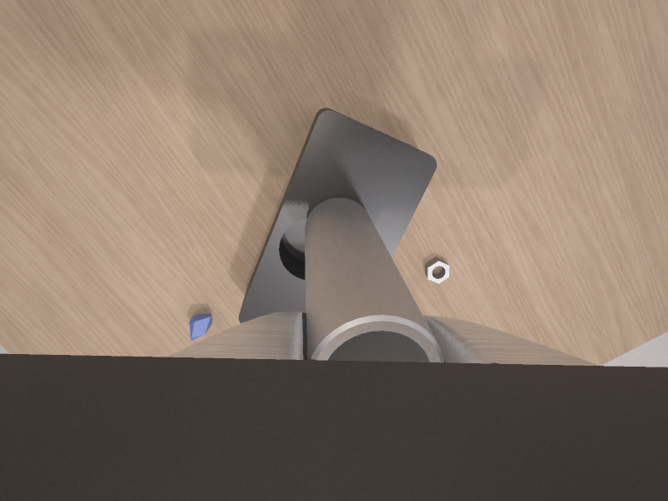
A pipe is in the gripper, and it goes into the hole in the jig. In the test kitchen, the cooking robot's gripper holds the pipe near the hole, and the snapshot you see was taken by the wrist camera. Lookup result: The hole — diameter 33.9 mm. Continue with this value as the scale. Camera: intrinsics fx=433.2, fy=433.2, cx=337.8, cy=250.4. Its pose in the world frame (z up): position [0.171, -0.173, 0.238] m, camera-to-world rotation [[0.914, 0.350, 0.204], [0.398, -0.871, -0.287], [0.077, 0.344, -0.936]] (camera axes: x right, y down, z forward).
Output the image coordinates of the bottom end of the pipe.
(338,230)
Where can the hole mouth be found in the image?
(312,250)
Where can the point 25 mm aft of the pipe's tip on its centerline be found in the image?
(343,248)
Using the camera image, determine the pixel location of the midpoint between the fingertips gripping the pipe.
(361,321)
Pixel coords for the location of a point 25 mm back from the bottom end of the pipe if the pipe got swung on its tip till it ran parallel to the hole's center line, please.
(343,248)
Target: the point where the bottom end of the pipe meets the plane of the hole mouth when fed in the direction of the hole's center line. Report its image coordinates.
(338,228)
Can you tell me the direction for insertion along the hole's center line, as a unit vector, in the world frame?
[0.00, 0.00, -1.00]
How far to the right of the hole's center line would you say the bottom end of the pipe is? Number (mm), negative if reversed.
14.4
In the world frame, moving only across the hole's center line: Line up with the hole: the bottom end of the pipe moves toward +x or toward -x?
-x
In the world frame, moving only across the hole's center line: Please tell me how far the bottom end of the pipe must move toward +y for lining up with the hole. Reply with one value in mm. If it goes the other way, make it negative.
-15.3
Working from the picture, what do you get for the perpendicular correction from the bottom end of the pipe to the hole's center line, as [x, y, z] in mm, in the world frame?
[-7.5, -15.3, 0.0]
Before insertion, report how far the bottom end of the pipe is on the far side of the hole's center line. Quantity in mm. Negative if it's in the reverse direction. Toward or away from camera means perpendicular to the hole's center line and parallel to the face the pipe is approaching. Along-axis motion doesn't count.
-9.2
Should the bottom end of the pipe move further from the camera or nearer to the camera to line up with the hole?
further
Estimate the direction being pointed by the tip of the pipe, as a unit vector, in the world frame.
[0.00, 0.00, -1.00]
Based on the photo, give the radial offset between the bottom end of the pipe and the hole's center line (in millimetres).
17.1
